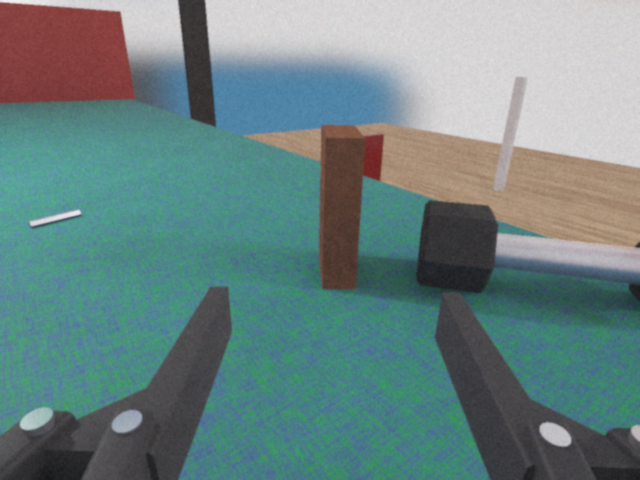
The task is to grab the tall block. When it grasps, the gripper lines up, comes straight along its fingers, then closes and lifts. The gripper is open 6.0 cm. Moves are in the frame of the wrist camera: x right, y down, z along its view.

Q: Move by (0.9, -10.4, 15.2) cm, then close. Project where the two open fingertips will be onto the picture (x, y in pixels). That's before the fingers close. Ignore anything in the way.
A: (295, 115) and (384, 117)

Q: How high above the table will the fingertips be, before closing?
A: 11.3 cm

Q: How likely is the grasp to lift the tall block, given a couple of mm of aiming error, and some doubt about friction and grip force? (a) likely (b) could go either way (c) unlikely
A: b

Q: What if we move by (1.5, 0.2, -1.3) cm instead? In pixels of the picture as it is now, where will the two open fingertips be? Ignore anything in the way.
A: (276, 326) and (511, 333)

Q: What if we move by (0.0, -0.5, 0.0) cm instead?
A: (230, 293) and (438, 298)
